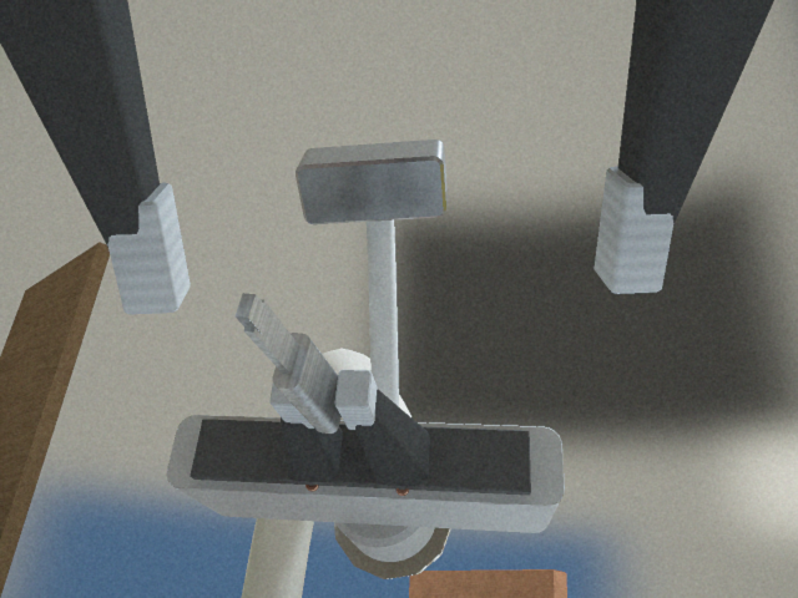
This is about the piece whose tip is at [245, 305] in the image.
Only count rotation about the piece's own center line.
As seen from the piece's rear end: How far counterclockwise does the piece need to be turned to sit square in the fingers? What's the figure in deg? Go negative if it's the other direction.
-8.1
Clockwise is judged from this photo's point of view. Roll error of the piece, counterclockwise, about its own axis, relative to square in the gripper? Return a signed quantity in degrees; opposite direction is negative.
-8.1
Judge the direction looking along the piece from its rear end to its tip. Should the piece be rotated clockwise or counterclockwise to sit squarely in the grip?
clockwise
